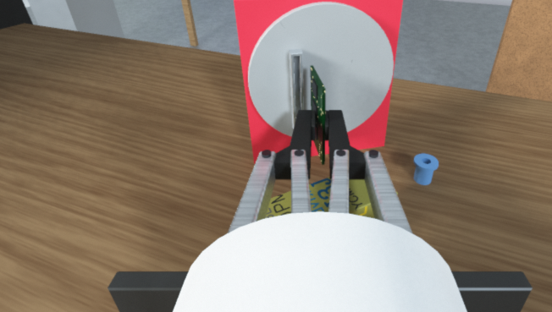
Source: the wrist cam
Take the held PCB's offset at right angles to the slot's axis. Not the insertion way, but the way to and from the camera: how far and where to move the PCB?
7.1 mm closer to the camera
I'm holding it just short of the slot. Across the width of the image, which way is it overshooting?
To the right.
